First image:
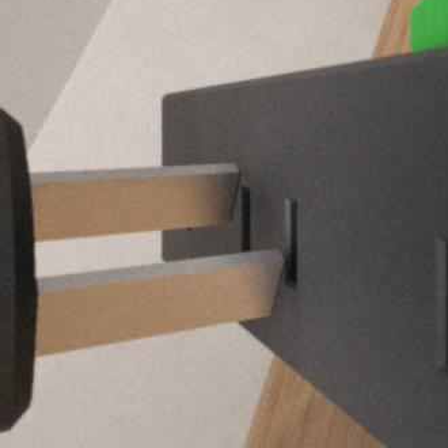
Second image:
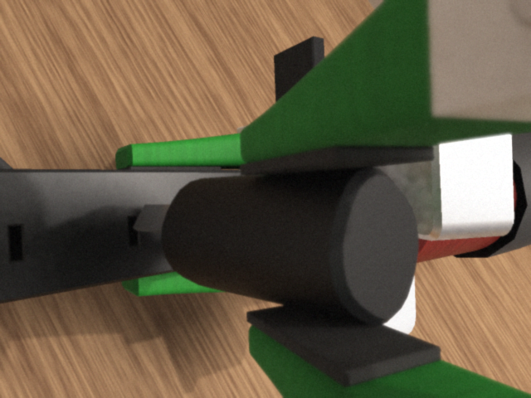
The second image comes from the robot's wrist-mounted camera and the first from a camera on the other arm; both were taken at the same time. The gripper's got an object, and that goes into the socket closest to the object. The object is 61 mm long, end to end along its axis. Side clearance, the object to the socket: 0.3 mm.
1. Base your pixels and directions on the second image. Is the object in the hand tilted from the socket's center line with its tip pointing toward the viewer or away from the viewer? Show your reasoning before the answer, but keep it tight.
If it were straight, the object would be seen about 29° from end-on
It's seen about 32° from end-on
Its tail end leans 32 - 29 = 3° away from the viewer, so its tip points toward the viewer
Answer: toward
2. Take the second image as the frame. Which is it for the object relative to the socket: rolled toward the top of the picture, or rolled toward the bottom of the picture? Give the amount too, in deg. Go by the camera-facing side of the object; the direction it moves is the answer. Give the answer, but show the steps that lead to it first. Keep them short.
Across its tip, its midline runs from (155, 240) to (166, 218)
Matched to the socket, that would run from (161, 242) to (160, 216)
So it's rolled about 32° toward the top of the picture
Answer: up, 32°
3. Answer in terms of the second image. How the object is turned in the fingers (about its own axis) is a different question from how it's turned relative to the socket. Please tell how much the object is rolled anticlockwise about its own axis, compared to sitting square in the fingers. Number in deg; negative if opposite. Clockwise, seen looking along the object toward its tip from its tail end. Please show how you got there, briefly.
Across its tip, its midline runs from (155, 240) to (166, 218)
Square in the fingers, that would run from (161, 242) to (160, 216)
So it's rolled about 32° clockwise
Answer: -32
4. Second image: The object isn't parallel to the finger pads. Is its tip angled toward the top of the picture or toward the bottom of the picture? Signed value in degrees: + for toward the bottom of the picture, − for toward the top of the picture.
-1
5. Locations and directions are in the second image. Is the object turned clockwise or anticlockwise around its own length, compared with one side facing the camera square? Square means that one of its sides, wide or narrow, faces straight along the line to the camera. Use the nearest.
clockwise
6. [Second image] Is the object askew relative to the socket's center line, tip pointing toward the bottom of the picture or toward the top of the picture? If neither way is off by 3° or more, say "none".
none
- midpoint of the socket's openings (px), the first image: (266, 233)
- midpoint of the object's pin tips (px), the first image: (255, 234)
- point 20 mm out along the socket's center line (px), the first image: (16, 255)
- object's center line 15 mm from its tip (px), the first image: (73, 254)
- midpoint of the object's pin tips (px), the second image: (161, 229)
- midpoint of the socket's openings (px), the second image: (158, 229)
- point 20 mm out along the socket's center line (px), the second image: (204, 232)
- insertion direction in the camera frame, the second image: [-0.68, 0.02, 0.73]
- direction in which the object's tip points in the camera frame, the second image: [-0.71, 0.01, 0.70]
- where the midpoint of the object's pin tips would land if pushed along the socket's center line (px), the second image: (158, 229)
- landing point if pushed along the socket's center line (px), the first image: (267, 233)
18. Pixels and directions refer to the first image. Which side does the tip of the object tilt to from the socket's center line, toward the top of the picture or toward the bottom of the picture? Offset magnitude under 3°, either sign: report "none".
none
